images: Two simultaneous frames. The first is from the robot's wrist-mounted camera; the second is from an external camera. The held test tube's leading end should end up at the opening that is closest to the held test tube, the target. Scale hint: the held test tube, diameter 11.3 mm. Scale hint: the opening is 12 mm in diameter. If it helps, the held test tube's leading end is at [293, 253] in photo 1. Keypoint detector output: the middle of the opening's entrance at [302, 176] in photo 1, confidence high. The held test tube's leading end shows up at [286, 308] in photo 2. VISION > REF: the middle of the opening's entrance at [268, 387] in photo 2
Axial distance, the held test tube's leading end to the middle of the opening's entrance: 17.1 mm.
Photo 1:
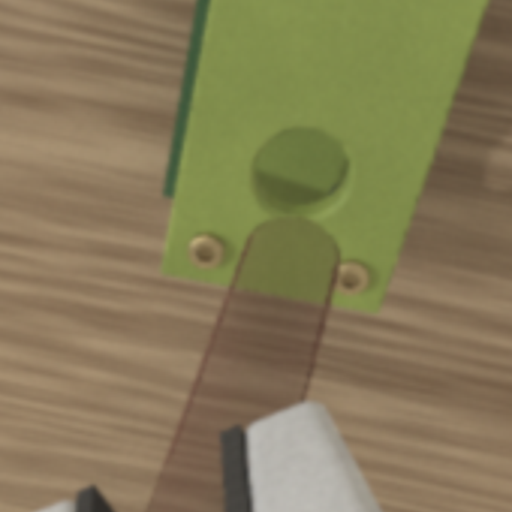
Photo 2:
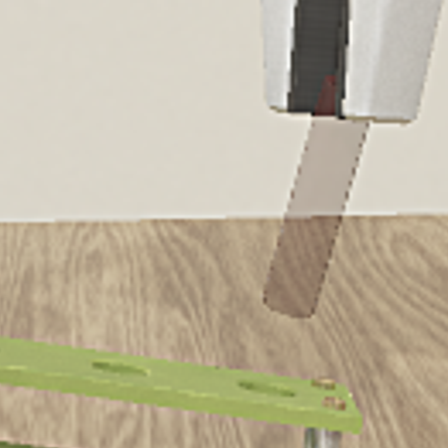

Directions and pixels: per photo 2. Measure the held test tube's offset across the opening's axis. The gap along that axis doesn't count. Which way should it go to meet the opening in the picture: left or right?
Left
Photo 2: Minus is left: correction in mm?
-1.4 mm
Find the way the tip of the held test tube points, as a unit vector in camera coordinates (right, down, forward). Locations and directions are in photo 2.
[-0.26, 0.95, 0.18]
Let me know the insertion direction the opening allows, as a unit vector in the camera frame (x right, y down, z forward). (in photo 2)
[-0.14, 0.99, 0.03]
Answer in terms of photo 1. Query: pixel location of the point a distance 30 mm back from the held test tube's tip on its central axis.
[237, 429]
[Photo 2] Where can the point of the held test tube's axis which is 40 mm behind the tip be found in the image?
[339, 128]
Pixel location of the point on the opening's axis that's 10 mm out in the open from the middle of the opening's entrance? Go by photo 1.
[302, 214]
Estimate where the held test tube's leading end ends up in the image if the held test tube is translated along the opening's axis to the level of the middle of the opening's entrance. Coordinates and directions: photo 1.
[293, 184]
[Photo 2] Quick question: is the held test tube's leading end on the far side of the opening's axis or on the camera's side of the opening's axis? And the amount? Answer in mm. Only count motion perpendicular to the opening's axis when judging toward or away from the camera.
camera's side, 0.6 mm
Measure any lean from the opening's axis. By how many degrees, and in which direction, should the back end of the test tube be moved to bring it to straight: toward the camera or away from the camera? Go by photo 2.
8°, away from the camera
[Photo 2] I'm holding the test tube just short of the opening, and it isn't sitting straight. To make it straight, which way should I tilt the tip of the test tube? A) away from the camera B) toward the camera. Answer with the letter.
B
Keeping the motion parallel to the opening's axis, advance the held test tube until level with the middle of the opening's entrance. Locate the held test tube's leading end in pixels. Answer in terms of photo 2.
[274, 389]
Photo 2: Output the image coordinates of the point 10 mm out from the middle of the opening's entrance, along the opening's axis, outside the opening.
[275, 340]
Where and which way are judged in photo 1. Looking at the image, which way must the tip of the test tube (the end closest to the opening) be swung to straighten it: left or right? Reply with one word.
left
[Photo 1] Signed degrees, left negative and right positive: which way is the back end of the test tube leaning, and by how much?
-10°
